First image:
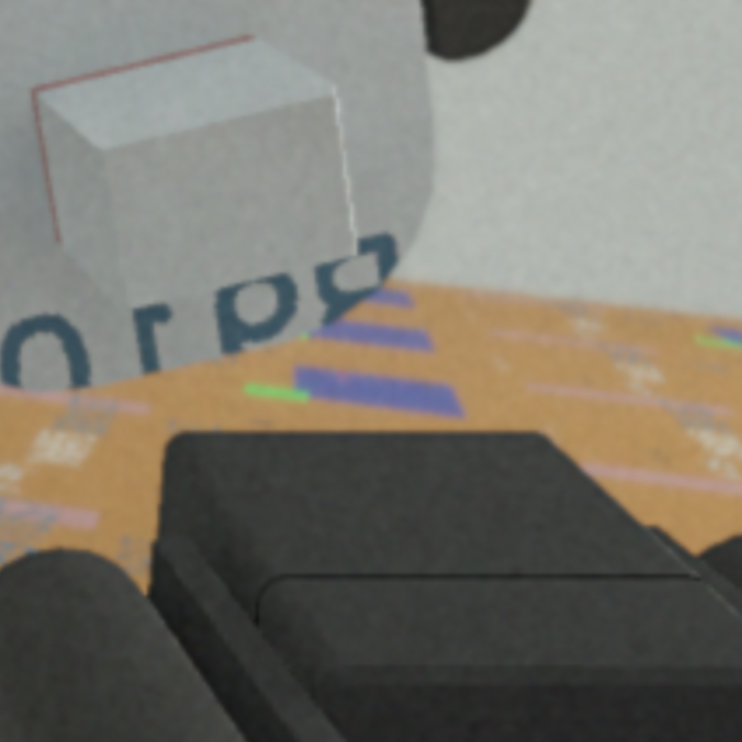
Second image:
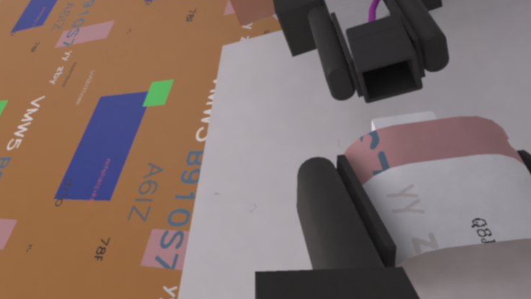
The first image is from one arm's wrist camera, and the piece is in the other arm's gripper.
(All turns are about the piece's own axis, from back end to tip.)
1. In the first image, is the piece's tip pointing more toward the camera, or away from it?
Toward
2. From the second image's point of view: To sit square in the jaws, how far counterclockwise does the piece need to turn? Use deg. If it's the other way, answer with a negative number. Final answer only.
-8
